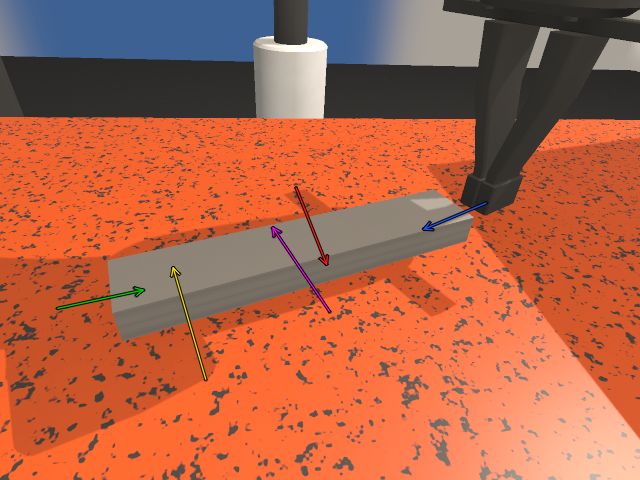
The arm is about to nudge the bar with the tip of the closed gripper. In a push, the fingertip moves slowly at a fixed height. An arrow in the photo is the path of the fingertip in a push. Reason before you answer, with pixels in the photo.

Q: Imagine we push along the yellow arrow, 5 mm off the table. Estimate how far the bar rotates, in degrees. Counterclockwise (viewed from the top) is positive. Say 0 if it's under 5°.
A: Center of mass: (310, 249)
Path: (205, 379) to (173, 267)
Looking along the push, its line passes 54 mm left of the center of mass.
Pushing on the left turns it clockwise.
Answer: -23
